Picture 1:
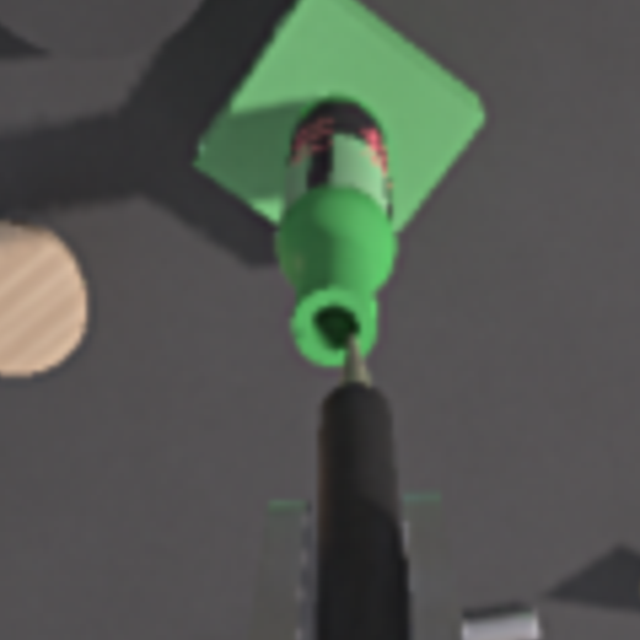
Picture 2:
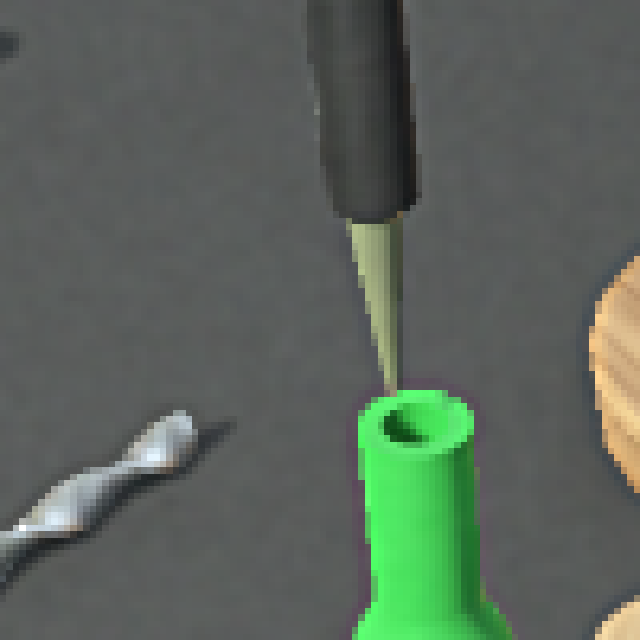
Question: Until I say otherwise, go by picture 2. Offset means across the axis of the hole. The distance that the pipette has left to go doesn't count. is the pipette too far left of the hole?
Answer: yes
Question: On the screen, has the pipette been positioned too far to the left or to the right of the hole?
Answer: It has been positioned too far to the left.
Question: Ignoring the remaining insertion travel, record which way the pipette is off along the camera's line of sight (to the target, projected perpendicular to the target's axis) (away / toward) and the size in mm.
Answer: Toward, 2 mm
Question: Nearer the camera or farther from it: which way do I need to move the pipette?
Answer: Farther from it.
